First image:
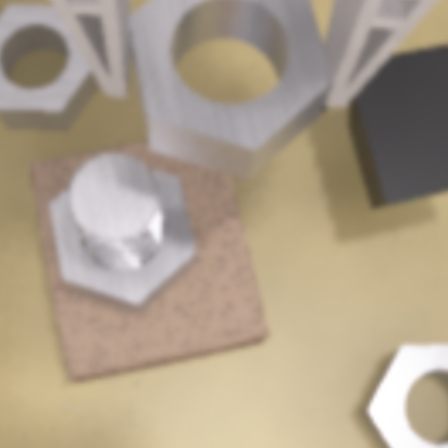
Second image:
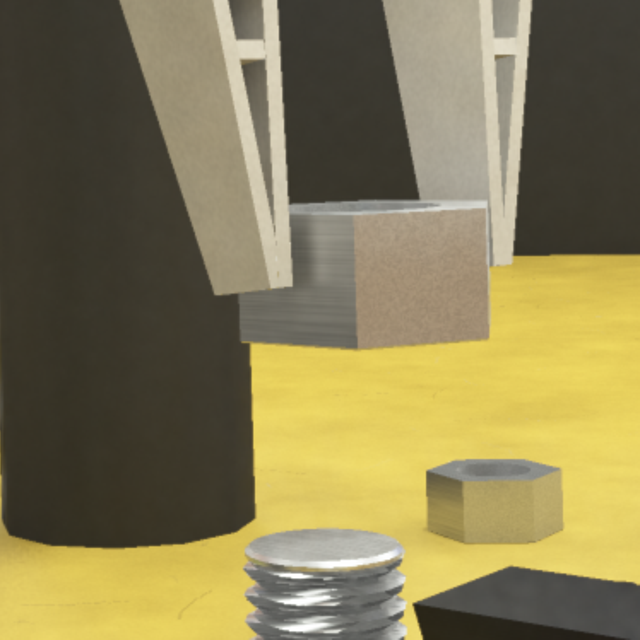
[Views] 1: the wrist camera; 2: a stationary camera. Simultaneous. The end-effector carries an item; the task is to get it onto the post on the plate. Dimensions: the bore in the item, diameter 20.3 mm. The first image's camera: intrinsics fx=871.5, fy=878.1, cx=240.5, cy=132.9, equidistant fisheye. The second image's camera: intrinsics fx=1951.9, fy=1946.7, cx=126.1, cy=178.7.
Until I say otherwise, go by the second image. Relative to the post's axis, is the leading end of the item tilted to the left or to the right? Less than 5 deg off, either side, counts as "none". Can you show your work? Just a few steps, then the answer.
Leading end at (368, 333)
10 mm back along its center line: (366, 259)
If it were straight, that would be at (366, 259)
The difference has a component of 0.0 px to the left
At about 7.53 px/mm, that's 0.0 / 7.53 = 0.0 mm
Its top leans asin(0.0 / 10) = 0° that way
Answer: none
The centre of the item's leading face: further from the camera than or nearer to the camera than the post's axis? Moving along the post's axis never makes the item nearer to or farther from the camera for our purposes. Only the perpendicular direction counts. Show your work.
The second image: leading end at (368, 333), post at (323, 544)
The first image: leading end at (225, 87), post at (113, 195)
Let g be the gap along the axis, d the offset away from the second image's camera, and s the offset to the right in the second image
s ≈ 6.6 mm
In the second image it looks 27.7 mm out along the axis: 0.98 g + 0.22 d = 27.7
In the first image it looks 25.2 mm across the axis (right is positive): 0.85 d + 0.53 s = 25.2
Solving: g = 22.5 mm, d = 25.5 mm
Answer: Further
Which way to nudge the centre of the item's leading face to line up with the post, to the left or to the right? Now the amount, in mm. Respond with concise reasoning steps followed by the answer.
Leading end at (368, 333), post at (323, 544)
Gap along the axis ≈ 22.7 mm
Pushed straight on, it lands at (373, 501)
Its miss has a component of 51.6 px to the right
Scale that way ≈ 7.87 px/mm
Offset = 51.6 / 7.87 = 6.6 mm
Answer: Left, 6.6 mm
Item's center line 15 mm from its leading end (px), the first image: (229, 53)
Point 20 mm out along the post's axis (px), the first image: (105, 165)
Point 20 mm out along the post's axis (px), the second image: (318, 381)
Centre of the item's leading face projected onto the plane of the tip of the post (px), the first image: (219, 129)
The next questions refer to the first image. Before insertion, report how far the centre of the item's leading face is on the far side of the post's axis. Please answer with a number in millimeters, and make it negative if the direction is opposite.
13.4
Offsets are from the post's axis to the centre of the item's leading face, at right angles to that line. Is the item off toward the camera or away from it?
away
